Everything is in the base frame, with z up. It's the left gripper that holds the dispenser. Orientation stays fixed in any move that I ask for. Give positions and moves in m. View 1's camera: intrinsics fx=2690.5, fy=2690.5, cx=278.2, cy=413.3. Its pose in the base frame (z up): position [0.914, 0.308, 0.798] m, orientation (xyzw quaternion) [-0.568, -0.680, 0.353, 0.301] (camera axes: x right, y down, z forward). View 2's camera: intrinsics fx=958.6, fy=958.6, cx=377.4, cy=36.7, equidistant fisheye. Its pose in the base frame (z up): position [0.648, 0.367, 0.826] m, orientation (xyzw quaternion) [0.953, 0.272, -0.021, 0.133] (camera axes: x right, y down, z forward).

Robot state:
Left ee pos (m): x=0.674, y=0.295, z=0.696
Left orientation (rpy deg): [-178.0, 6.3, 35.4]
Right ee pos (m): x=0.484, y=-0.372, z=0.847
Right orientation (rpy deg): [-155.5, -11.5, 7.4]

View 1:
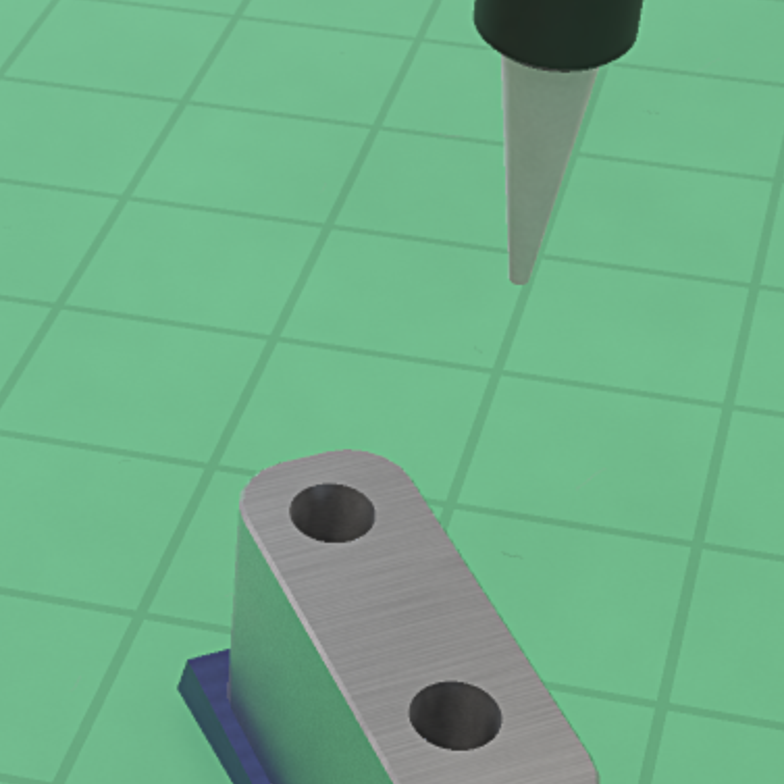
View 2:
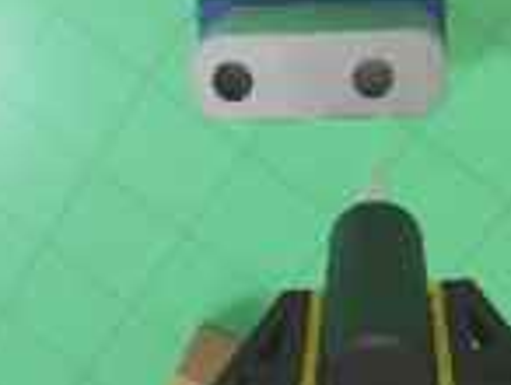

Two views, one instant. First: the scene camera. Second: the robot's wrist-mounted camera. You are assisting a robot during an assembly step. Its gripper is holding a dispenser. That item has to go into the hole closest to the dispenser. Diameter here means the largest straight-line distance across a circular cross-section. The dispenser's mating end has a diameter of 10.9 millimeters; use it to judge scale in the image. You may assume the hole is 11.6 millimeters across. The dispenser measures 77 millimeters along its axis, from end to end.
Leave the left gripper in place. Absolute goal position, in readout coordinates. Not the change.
x=0.674, y=0.295, z=0.696
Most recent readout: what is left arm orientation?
[-178.0, 6.3, 35.4]
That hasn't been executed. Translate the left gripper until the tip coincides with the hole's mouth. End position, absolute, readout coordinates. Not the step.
x=0.667, y=0.290, z=0.628
